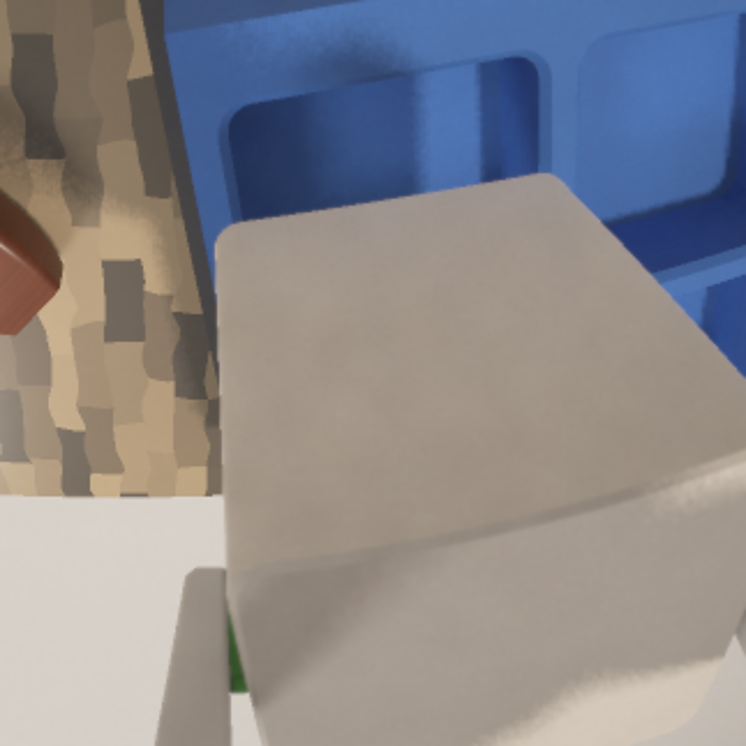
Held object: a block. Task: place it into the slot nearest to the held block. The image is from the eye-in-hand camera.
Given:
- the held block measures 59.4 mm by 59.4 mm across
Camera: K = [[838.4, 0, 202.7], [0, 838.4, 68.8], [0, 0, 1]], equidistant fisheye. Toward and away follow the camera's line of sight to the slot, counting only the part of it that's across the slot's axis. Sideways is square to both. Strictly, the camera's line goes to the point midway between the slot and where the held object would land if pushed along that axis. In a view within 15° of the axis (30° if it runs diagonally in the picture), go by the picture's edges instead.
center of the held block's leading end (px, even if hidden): (402, 346)
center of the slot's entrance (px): (400, 224)
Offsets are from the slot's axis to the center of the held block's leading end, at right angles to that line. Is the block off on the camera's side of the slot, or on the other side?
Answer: the other side
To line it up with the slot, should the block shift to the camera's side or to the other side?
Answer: the camera's side
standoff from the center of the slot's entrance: 25 mm
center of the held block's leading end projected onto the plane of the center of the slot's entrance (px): (371, 269)
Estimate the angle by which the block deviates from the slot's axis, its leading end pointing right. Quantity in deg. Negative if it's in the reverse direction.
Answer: 0
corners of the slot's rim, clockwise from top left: (224, 112), (542, 55), (536, 311), (267, 368)
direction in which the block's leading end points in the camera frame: [0.00, -0.27, 0.96]
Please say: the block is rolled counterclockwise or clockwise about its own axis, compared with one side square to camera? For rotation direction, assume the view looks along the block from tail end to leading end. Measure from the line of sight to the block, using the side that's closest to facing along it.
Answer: clockwise
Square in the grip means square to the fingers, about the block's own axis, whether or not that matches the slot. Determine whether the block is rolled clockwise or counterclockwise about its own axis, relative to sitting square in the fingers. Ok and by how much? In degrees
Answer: 8° counterclockwise
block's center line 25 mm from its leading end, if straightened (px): (440, 445)
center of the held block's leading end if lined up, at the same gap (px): (436, 298)
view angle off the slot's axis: 35°
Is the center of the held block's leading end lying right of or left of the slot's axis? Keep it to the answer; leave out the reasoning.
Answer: left
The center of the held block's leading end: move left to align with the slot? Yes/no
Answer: no
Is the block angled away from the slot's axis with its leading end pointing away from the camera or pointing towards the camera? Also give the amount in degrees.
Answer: 5° away
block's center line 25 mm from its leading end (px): (435, 436)
